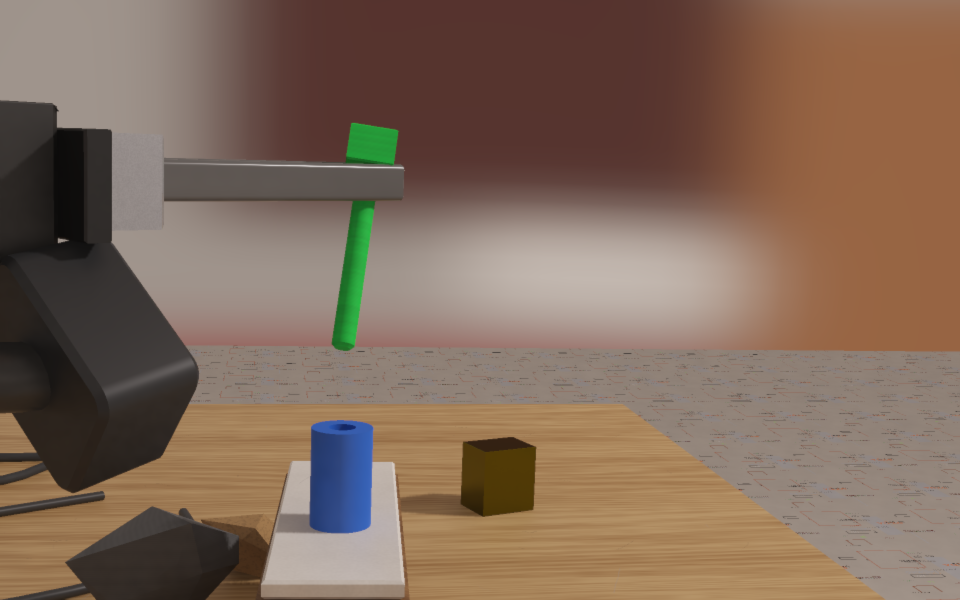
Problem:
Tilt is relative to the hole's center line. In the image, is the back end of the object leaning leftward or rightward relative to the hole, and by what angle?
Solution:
Rightward, 6.7°
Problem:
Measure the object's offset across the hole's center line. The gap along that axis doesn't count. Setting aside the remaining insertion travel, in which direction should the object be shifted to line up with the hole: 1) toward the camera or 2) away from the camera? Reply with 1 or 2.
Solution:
2
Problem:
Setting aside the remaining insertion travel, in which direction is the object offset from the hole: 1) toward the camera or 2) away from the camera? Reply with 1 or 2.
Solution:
1
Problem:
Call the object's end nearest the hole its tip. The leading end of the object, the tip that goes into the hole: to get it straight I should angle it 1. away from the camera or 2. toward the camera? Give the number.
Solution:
1
